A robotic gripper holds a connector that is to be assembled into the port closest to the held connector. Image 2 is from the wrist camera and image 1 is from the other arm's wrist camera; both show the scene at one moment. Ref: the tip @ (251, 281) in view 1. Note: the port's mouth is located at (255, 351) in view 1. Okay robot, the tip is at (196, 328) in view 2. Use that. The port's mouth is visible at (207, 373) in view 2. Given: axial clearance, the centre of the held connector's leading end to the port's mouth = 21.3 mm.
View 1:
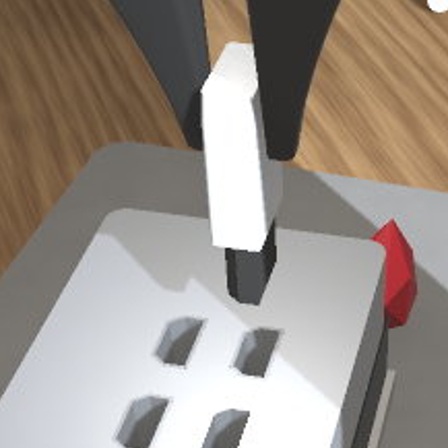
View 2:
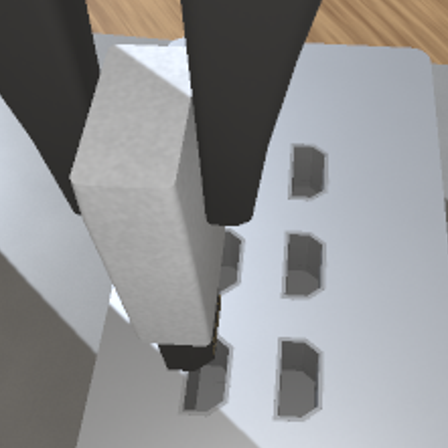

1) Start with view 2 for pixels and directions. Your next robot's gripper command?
It's lined up and straight, so push it straight in.
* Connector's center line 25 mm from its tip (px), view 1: (246, 188)
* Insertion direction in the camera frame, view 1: [-0.02, 0.75, 0.66]
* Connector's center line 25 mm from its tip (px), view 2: (176, 254)
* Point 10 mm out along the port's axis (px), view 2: (202, 354)
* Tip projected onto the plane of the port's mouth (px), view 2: (207, 373)
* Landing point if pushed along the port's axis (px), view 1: (255, 351)
